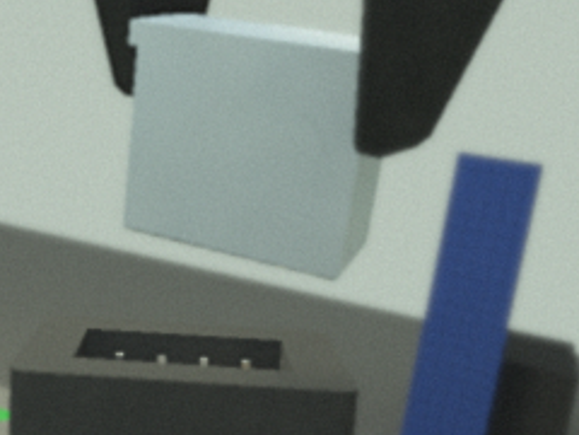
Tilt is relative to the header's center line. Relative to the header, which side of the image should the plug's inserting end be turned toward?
Right

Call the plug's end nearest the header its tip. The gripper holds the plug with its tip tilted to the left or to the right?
The tip is tilted to the left.

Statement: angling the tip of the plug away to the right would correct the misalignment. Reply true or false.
true

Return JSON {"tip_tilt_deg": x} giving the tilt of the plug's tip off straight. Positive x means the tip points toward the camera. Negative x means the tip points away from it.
{"tip_tilt_deg": -11}

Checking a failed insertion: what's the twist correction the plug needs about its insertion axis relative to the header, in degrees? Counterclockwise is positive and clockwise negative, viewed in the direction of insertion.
22°

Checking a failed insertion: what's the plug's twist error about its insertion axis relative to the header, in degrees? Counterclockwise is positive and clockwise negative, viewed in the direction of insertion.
-22°

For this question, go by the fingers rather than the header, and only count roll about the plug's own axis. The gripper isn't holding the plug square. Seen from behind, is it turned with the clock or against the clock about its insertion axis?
It's turned against the clock.

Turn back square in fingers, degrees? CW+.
+14°

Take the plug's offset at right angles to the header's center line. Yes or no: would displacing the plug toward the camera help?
No

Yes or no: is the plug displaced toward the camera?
Yes

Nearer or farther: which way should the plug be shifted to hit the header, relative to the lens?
Farther

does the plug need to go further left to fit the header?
yes

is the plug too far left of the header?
no
